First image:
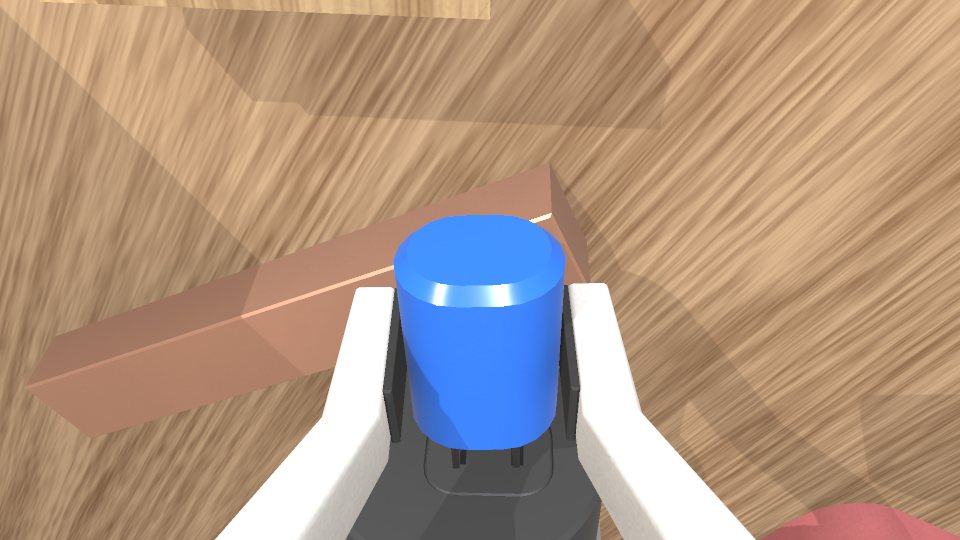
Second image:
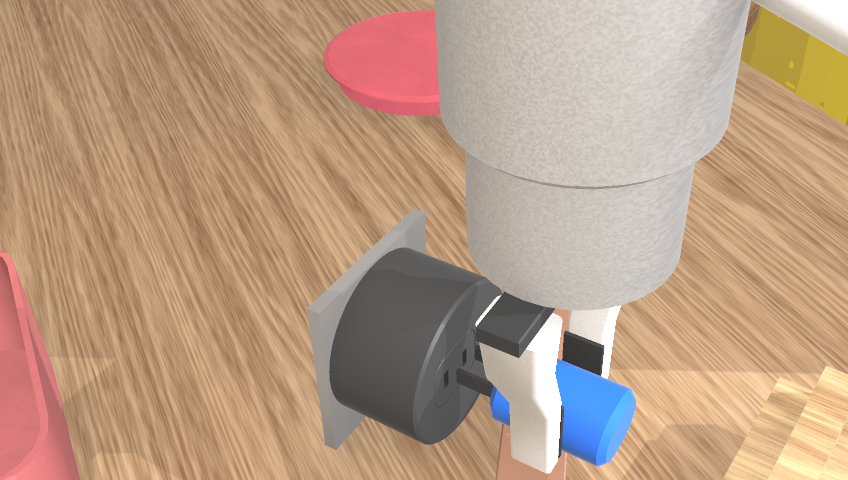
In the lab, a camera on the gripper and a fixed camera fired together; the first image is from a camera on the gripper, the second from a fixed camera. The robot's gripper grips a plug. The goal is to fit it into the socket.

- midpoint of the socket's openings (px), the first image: (488, 450)
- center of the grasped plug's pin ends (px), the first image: (486, 456)
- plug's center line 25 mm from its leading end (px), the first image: (483, 380)
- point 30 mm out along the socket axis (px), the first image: (486, 361)
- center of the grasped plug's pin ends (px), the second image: (466, 363)
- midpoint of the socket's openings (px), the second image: (455, 368)
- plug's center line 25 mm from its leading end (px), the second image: (529, 390)
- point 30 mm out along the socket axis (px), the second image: (530, 400)
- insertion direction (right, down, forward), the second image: [-0.84, -0.31, 0.43]
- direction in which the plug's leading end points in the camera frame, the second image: [-0.84, -0.32, 0.43]
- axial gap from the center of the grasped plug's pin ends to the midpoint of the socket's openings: 0.42 cm
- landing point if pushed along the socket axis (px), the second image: (455, 358)
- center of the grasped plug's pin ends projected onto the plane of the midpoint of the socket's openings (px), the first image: (486, 467)
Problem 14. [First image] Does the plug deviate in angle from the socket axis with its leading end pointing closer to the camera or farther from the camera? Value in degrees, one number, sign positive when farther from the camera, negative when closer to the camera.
0
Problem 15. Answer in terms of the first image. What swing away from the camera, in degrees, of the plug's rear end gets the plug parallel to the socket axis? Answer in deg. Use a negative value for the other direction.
0
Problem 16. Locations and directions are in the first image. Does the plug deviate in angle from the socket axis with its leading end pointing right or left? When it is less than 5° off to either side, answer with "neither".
neither
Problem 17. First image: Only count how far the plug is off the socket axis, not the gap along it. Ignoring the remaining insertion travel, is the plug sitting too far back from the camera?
No.
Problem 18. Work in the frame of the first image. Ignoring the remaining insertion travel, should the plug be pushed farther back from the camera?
Yes.
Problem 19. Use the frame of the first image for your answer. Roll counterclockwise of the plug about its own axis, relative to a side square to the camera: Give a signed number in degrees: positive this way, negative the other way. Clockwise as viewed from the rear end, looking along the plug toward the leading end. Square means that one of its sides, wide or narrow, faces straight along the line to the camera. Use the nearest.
-1
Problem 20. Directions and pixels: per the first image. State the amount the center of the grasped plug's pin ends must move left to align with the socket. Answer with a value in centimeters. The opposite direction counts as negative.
-0.06
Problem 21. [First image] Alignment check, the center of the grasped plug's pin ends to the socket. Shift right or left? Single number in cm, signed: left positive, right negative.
-0.06
